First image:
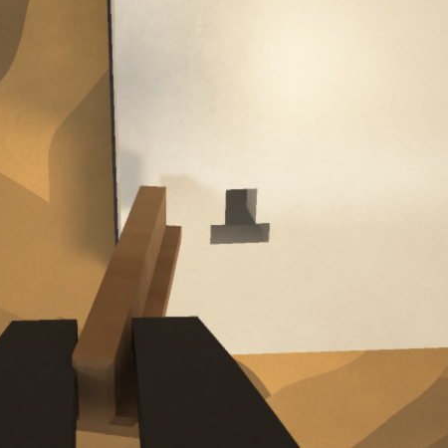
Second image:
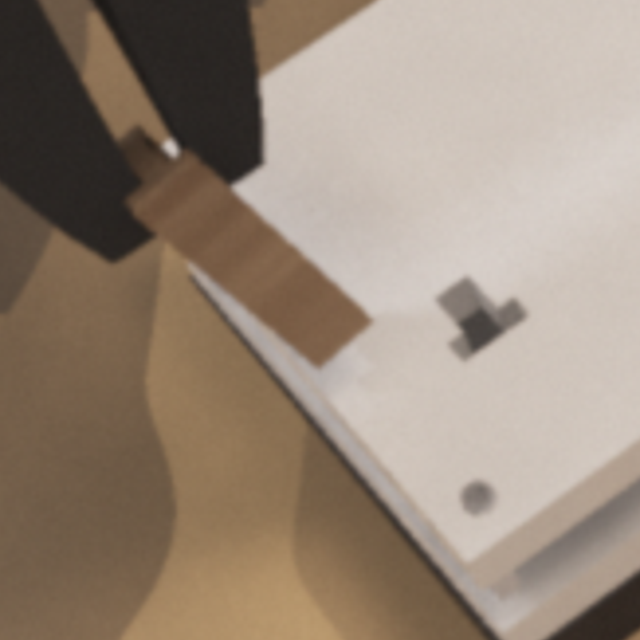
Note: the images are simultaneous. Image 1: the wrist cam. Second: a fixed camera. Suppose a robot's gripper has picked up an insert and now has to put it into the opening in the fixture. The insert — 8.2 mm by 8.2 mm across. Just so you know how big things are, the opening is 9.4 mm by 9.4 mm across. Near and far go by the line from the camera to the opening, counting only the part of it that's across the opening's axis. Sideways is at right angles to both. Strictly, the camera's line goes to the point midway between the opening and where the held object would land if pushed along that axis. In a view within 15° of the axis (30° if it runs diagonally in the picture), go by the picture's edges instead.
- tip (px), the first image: (153, 211)
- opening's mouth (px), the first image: (240, 216)
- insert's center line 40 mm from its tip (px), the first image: (96, 388)
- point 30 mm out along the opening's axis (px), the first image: (294, 321)
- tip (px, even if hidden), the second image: (328, 323)
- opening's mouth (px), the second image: (473, 312)
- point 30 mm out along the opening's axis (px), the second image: (404, 160)
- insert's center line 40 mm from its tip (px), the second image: (149, 166)
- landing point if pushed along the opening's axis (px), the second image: (347, 358)
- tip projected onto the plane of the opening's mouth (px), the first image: (149, 192)

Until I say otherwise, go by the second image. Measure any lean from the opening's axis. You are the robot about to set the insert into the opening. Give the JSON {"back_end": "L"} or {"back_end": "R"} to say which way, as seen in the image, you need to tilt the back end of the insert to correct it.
{"back_end": "R"}

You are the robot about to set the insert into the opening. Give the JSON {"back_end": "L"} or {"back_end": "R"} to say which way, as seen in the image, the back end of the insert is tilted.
{"back_end": "L"}

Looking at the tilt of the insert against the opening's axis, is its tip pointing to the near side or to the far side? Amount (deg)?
far side, 3°

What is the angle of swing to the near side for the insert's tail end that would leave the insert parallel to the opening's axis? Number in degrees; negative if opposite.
-3

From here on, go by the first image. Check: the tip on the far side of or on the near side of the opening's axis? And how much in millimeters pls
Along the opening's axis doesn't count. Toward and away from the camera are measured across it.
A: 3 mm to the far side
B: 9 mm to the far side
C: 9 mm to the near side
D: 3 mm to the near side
C

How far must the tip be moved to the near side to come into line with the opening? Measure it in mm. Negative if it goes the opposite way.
-9
